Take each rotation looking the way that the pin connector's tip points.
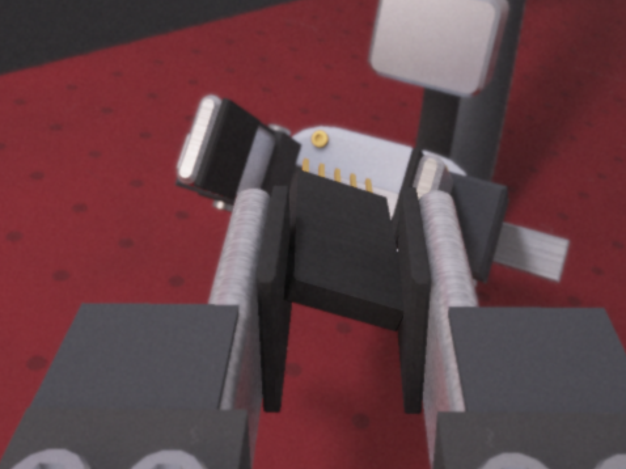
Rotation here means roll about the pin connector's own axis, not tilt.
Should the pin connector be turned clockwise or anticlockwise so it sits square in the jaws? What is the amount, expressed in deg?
20 deg anticlockwise
